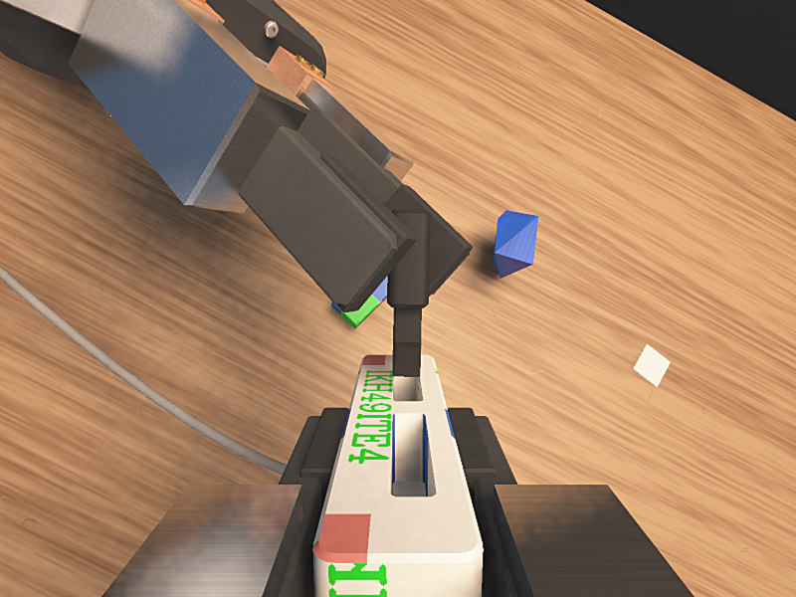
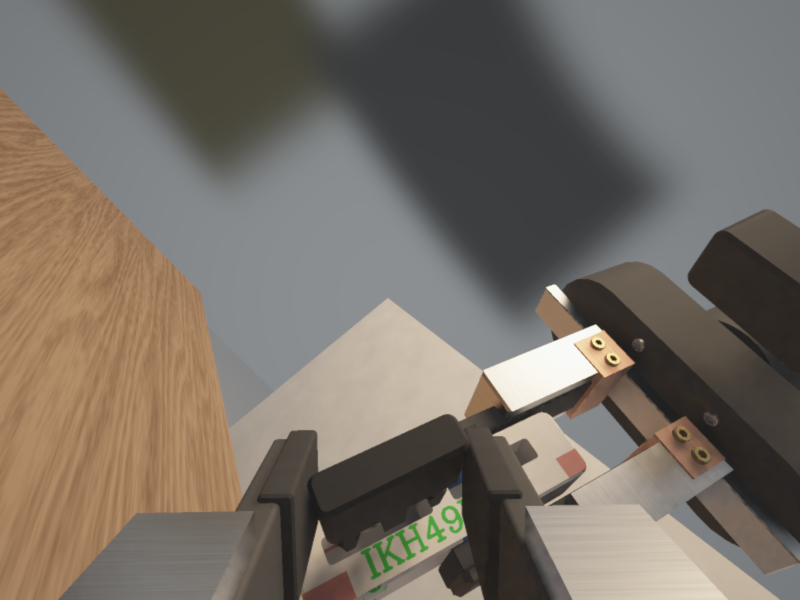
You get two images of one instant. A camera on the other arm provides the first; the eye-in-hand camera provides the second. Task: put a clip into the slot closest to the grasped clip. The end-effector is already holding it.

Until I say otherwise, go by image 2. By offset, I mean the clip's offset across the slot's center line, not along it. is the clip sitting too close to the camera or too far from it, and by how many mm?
too far from the camera, 1.7 mm

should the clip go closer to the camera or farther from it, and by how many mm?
closer to the camera, 1.7 mm

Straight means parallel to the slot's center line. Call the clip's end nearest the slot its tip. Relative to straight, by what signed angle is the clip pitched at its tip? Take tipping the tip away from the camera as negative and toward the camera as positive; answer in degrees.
-2.4°

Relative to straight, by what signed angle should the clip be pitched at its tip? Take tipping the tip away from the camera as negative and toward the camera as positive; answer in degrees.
+2.4°

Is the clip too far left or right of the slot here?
right

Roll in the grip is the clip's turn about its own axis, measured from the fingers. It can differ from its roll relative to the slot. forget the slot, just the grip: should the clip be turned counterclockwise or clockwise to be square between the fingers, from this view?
clockwise

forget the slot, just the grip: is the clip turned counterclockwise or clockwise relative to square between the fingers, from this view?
counterclockwise

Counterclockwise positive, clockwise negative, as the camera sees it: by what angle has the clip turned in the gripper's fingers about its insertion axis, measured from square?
25.2°

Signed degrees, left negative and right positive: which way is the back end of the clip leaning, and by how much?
-4.3°
